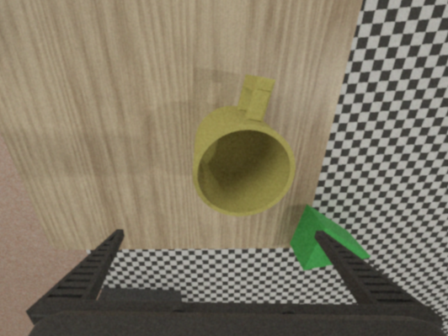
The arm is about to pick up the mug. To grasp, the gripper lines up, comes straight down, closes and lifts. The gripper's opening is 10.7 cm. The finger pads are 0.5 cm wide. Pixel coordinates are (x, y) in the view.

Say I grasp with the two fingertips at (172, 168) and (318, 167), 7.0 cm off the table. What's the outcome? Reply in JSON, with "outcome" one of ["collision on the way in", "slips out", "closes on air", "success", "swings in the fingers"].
{"outcome": "success"}
